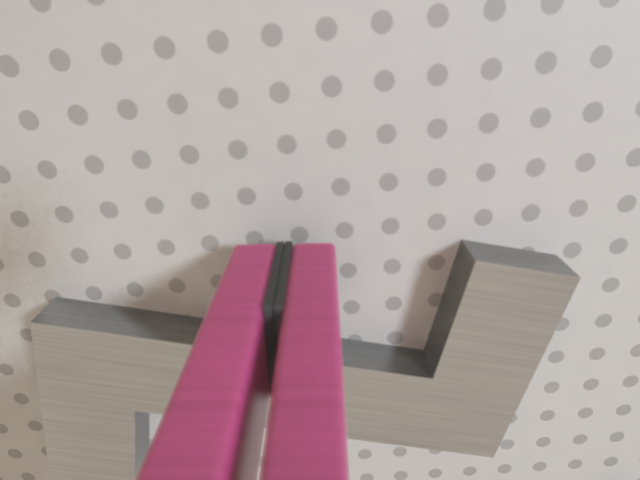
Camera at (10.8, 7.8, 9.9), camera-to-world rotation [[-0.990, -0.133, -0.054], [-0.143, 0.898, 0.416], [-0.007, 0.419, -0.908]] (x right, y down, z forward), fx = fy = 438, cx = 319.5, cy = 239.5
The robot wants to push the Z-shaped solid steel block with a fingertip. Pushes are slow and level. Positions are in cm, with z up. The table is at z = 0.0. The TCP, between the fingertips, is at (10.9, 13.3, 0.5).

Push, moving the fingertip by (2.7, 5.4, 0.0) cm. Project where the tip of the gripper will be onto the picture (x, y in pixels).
(174, 426)

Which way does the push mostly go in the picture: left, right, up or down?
down

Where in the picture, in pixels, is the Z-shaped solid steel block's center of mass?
(282, 379)

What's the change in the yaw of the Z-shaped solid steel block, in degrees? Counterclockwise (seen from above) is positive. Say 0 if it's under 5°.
17
